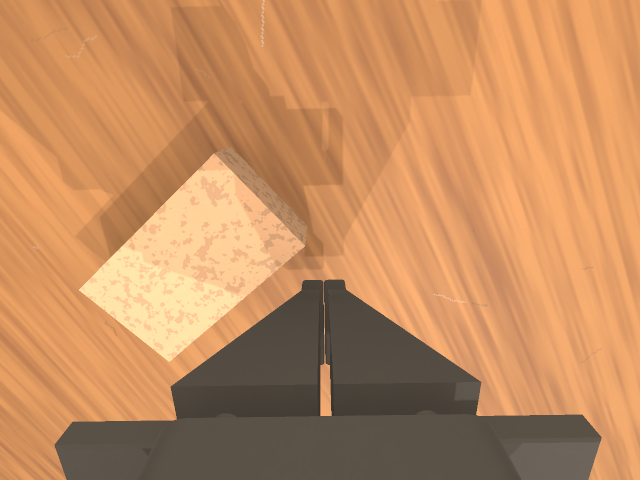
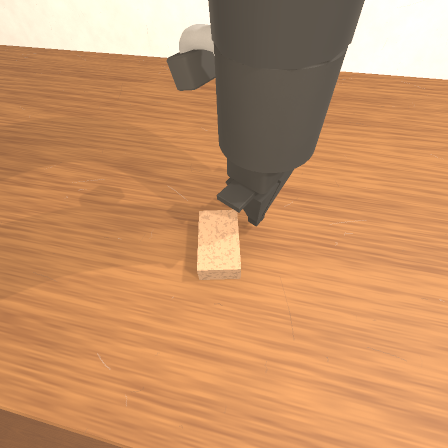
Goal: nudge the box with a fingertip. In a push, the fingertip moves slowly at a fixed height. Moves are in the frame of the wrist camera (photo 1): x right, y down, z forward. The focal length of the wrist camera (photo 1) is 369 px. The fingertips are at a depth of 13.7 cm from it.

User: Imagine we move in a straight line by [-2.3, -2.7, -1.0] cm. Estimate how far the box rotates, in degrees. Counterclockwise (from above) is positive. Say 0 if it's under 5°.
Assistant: 30
